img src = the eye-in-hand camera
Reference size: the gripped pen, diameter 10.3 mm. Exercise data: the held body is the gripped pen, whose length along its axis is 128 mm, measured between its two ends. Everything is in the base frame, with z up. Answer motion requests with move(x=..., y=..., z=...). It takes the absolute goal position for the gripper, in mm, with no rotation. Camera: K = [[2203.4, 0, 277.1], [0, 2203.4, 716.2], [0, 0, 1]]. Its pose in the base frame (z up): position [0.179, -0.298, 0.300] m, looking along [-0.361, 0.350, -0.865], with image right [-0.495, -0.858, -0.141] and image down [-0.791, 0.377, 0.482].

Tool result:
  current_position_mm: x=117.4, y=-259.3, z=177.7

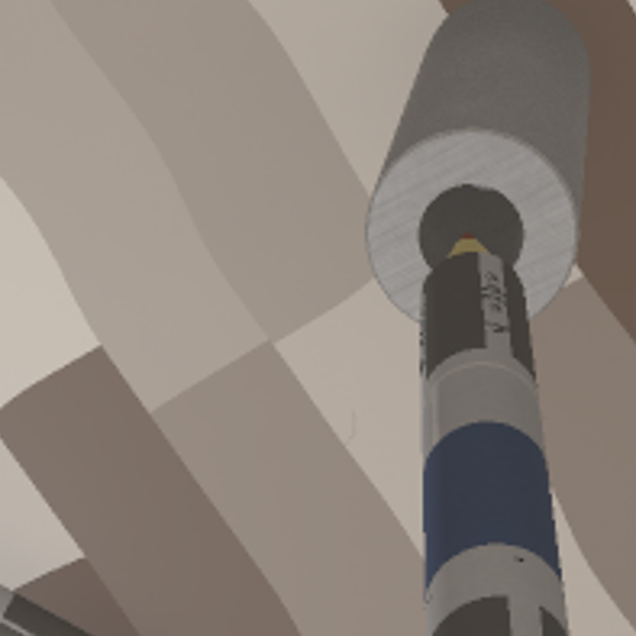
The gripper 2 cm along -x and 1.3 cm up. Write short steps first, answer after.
Now at x=117.4, y=-259.3, z=177.7
Move by x=-20.0, y=0.0, z=13.0
x: 117.4 - 20.0 = 97.4
y: -259.3 + 0.0 = -259.3
z: 177.7 + 13.0 = 190.7
So: move(x=97.4, y=-259.3, z=190.7)
